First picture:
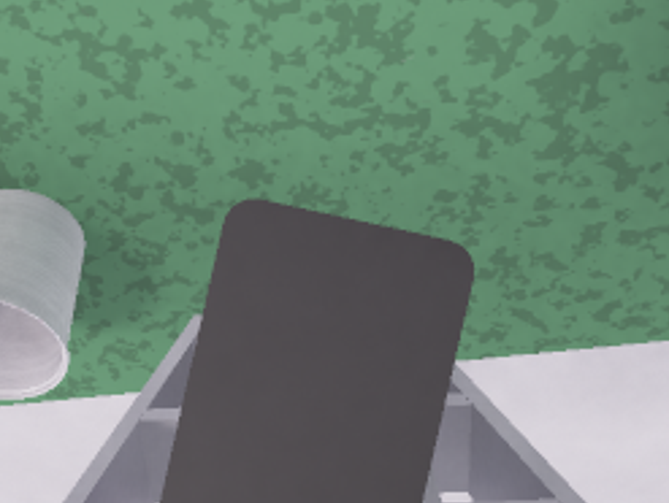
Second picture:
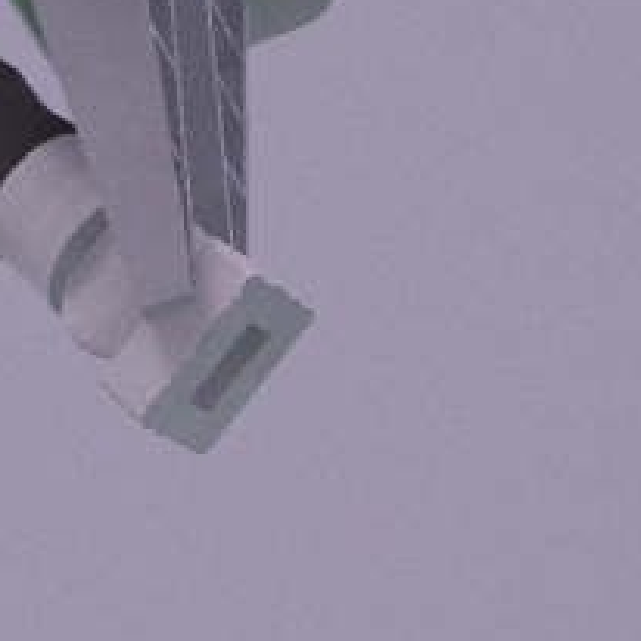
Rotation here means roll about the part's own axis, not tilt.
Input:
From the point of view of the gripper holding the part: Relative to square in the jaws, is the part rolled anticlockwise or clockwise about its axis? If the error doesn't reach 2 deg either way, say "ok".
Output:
clockwise
